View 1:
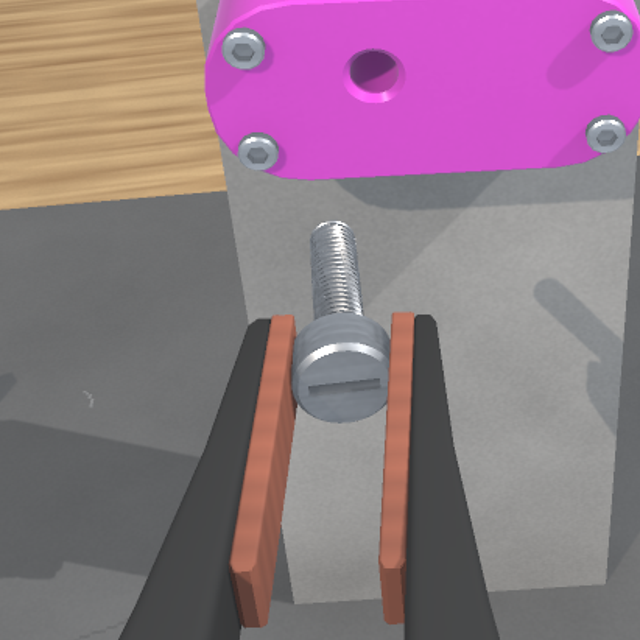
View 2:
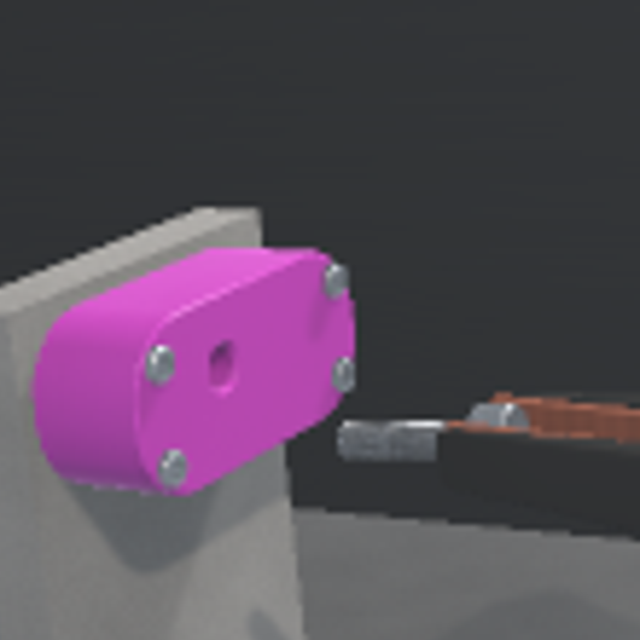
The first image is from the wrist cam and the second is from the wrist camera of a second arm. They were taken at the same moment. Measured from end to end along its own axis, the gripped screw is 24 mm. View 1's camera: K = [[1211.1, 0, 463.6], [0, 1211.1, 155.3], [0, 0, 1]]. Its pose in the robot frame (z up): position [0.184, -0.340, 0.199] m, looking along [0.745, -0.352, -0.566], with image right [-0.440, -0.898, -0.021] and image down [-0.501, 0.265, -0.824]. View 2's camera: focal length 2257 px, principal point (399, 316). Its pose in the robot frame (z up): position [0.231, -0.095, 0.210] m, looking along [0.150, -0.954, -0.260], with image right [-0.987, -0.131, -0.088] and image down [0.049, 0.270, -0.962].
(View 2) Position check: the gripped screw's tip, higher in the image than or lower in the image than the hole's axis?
Lower
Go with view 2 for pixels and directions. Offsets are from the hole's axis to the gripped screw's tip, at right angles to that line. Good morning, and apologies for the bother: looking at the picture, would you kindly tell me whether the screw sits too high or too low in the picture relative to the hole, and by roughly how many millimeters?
Too low, by 8.4 mm
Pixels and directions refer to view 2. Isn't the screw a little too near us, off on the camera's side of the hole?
Yes
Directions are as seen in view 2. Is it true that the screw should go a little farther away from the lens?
Yes
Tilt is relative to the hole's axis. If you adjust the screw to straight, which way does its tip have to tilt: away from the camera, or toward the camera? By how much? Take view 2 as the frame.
Away from the camera, 3 degrees
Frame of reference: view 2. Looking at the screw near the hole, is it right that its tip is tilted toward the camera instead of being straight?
Yes
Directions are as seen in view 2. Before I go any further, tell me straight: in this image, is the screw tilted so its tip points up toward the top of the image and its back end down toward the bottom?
No
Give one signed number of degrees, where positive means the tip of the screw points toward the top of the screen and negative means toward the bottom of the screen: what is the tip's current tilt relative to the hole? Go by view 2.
-6
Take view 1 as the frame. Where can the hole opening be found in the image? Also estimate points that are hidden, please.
(374, 76)
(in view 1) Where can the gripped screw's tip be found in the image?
(332, 238)
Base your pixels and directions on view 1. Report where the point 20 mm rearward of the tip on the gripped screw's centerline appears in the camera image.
(342, 355)
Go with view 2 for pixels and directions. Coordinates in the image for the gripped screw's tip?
(346, 441)
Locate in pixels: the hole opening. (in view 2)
(224, 367)
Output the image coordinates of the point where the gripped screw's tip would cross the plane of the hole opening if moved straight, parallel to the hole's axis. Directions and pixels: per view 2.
(210, 427)
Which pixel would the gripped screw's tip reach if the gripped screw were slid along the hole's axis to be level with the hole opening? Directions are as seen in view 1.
(337, 128)
